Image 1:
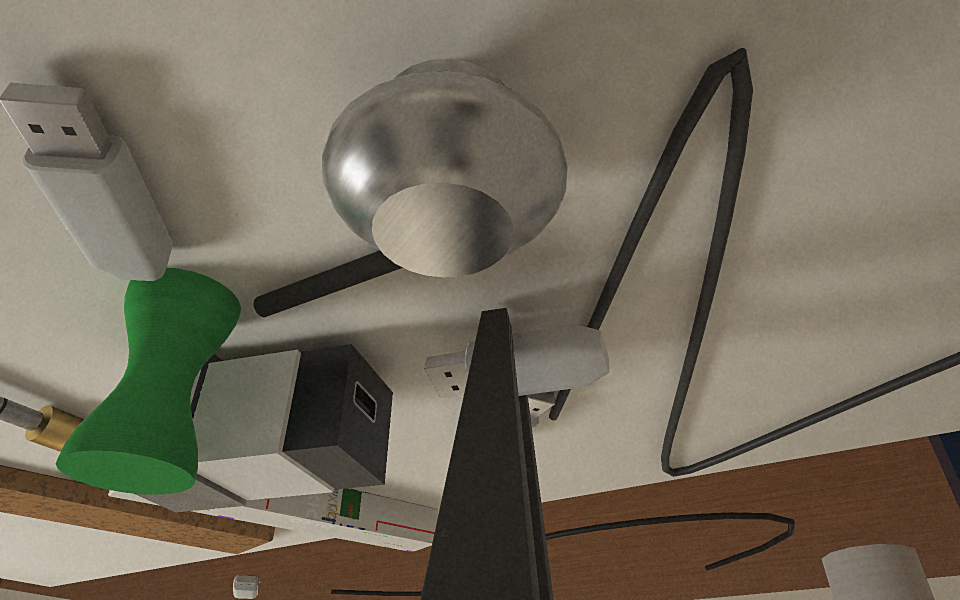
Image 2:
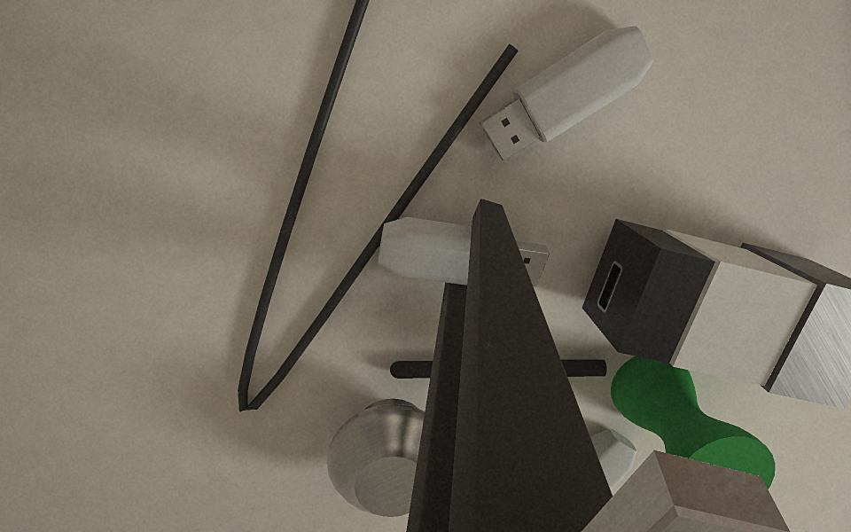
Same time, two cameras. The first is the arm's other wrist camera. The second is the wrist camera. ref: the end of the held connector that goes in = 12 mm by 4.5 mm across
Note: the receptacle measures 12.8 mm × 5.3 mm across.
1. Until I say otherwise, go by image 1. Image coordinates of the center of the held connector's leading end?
[433, 378]
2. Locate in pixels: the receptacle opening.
[365, 402]
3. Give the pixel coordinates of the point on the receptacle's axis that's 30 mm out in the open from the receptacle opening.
[471, 388]
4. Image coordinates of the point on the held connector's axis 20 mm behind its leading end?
[504, 367]
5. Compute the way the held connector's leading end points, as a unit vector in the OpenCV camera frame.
[-0.94, 0.18, 0.29]
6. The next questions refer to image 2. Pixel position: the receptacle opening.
[609, 286]
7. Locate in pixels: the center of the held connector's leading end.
[541, 266]
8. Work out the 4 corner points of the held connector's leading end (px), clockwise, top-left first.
[546, 244], [549, 253], [536, 287], [533, 278]
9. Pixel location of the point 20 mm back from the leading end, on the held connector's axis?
[473, 256]
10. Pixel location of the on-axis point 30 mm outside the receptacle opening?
[509, 263]
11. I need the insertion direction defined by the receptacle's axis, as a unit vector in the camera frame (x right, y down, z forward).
[0.97, 0.22, 0.14]
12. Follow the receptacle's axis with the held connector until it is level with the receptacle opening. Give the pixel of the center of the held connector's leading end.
[603, 280]
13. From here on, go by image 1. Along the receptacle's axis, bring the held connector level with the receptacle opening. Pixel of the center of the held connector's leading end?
[367, 387]
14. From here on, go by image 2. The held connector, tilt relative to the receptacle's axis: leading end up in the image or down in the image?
up
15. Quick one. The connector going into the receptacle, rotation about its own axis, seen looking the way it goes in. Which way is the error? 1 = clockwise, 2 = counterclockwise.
1
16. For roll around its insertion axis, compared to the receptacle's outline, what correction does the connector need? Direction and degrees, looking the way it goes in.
Counterclockwise 16°
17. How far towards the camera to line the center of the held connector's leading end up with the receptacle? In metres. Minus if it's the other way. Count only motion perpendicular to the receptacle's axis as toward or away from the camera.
0.0044
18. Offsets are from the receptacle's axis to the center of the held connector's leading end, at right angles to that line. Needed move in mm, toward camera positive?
4.4 mm
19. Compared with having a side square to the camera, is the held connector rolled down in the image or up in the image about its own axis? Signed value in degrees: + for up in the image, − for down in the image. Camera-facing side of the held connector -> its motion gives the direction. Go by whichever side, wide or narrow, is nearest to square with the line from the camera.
-33
